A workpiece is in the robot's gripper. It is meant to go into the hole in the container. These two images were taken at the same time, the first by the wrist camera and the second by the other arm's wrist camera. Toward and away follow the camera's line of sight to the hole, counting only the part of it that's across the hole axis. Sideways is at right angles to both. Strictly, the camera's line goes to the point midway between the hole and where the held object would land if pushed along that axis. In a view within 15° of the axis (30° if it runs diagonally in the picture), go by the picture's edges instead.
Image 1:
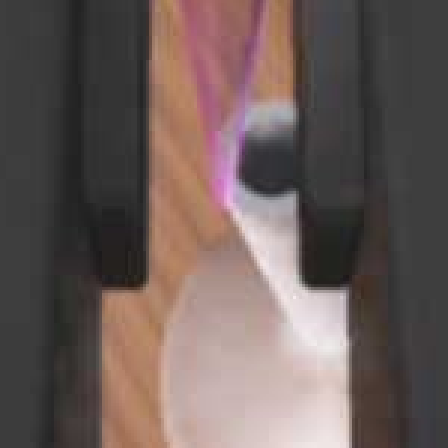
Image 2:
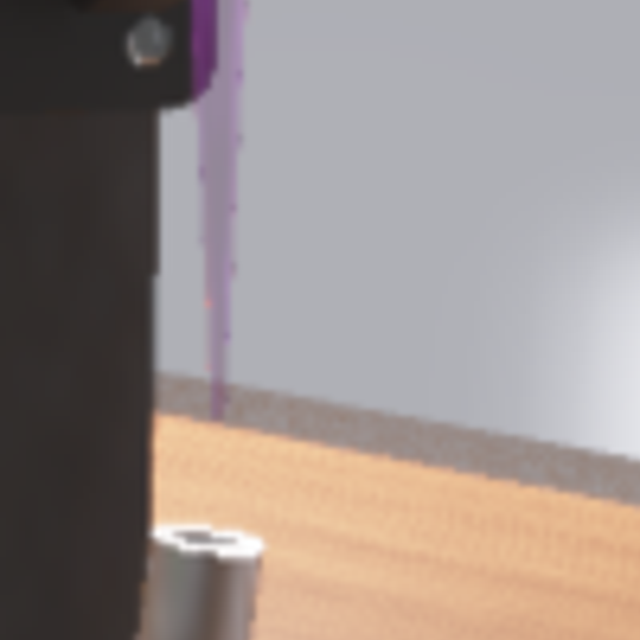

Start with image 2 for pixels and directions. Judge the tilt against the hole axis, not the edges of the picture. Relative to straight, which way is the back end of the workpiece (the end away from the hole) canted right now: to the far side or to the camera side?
Camera side

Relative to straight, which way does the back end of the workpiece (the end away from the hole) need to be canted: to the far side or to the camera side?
Far side

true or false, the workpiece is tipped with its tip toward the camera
false

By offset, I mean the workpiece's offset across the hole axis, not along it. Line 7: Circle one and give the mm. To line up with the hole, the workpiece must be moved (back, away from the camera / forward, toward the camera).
Forward, toward the camera, 6 mm

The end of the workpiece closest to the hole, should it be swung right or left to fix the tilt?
It should be swung left.
